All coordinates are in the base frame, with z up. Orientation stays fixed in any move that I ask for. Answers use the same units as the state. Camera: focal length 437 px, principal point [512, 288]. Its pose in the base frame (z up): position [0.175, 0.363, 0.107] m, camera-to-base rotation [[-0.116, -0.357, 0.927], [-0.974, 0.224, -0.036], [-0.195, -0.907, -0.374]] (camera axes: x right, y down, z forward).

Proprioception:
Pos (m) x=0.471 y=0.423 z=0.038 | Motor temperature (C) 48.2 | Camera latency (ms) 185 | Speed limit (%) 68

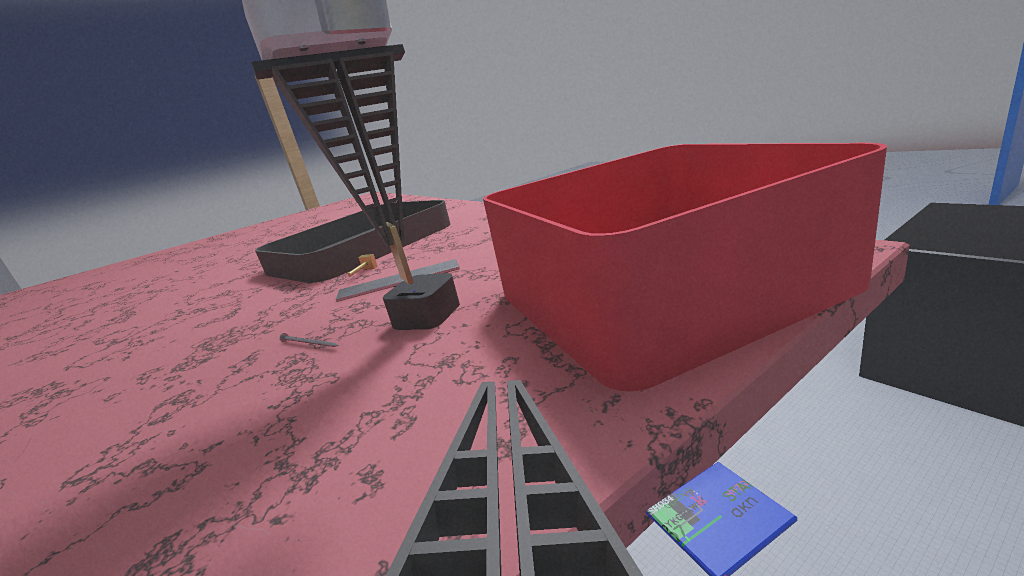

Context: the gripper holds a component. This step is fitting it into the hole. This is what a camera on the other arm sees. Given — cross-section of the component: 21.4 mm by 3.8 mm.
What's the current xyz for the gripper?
x=0.471 y=0.423 z=0.038
